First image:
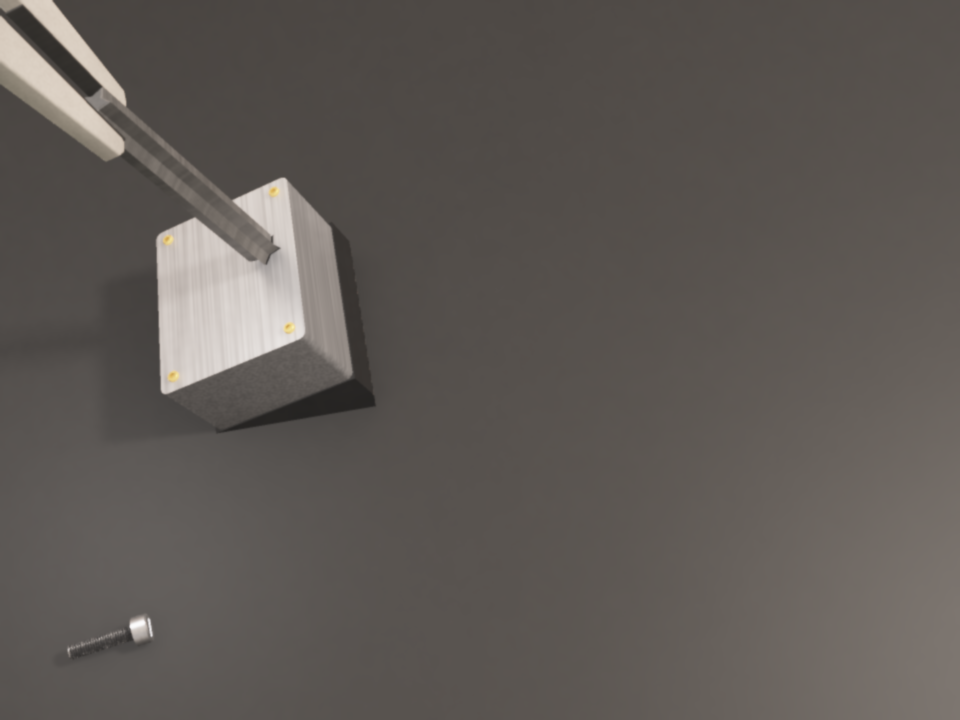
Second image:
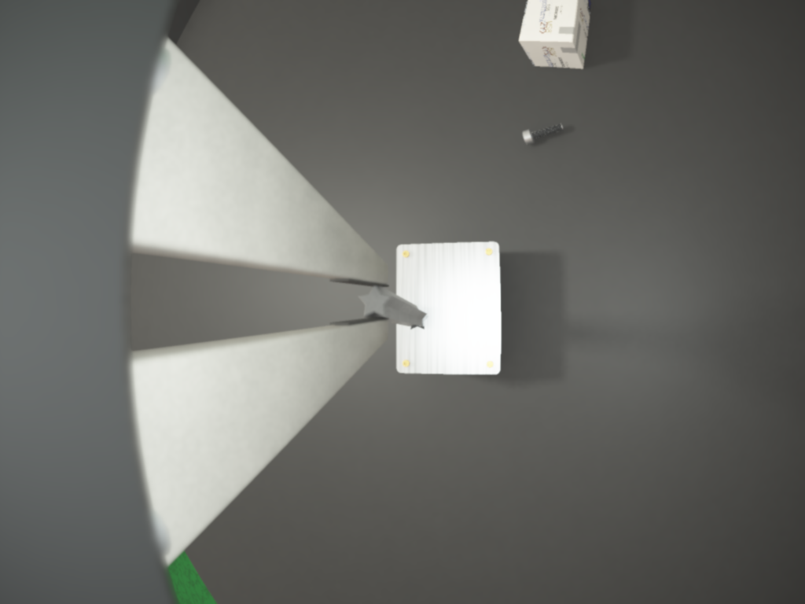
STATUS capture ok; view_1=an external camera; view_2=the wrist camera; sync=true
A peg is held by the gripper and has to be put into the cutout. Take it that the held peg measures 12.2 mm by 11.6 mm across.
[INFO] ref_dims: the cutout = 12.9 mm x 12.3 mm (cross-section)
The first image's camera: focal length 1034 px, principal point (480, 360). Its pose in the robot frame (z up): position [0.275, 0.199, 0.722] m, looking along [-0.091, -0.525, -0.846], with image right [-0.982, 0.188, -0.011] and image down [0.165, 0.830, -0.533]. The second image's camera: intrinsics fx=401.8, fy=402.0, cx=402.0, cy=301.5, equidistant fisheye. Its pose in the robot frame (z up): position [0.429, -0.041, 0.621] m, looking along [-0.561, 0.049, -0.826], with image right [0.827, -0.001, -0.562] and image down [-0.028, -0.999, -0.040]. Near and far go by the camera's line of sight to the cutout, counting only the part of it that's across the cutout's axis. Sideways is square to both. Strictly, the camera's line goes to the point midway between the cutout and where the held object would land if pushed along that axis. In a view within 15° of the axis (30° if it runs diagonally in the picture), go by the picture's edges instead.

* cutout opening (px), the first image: (265, 250)
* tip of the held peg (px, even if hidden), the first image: (263, 251)
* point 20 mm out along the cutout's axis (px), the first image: (232, 219)
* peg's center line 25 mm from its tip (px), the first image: (221, 215)
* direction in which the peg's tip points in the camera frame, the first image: [0.38, 0.39, 0.84]
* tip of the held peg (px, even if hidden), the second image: (416, 317)
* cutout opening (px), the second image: (417, 319)
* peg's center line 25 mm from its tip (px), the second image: (408, 314)
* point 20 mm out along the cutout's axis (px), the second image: (410, 319)
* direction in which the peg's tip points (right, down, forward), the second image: [0.20, 0.10, 0.98]
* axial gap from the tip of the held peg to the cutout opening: 1.5 mm
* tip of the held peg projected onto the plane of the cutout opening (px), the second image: (416, 317)
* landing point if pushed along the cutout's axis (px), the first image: (266, 253)
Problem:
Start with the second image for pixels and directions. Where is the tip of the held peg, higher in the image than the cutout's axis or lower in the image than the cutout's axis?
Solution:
higher
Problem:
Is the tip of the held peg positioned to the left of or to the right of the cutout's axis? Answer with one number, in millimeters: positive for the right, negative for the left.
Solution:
-0.3
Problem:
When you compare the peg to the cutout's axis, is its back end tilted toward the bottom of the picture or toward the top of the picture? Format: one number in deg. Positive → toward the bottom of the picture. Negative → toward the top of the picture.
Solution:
-3
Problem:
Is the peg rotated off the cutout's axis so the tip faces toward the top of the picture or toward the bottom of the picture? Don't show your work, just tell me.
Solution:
down
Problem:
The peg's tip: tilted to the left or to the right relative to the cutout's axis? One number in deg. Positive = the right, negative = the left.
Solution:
-1
